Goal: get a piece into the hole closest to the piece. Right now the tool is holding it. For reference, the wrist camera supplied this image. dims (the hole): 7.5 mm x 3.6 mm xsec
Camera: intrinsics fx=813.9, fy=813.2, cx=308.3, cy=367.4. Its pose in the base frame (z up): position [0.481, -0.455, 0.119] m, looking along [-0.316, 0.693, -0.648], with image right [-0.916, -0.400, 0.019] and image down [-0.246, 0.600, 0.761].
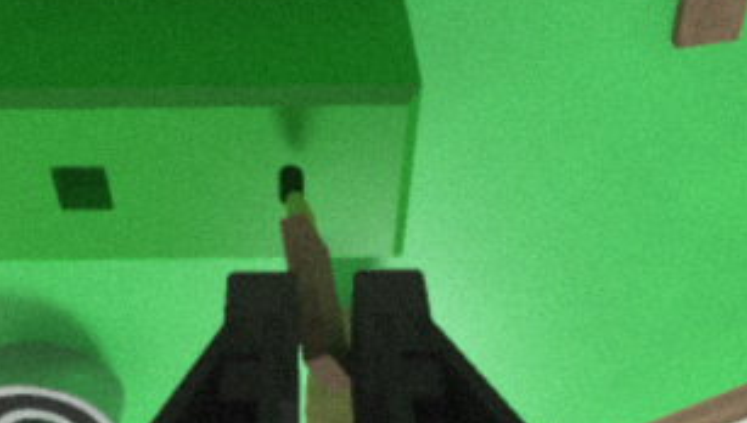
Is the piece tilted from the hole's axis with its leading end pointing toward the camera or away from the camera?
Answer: Toward
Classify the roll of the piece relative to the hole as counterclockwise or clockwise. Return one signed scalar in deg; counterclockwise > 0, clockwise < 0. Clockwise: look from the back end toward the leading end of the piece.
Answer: 23.1
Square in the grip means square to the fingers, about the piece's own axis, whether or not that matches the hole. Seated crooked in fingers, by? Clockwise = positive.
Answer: -22.4°
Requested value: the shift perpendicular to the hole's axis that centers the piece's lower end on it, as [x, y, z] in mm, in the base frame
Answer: [0.4, 1.7, 0.0]
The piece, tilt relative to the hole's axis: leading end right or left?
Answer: Left
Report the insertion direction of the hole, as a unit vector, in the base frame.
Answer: [0.00, 0.00, -1.00]
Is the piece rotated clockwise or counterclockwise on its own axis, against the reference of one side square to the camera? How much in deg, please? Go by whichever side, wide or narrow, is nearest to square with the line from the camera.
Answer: Counterclockwise, 16.0°
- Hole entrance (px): (291, 186)
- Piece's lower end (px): (298, 203)
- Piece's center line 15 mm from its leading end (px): (315, 293)
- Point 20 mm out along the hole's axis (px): (291, 283)
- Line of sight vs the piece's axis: 50.2°
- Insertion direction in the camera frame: [-0.02, -0.76, 0.65]
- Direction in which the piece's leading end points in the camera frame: [-0.15, -0.87, 0.48]
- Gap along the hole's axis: 5.6 mm
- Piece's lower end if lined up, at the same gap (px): (291, 211)
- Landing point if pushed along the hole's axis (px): (298, 178)
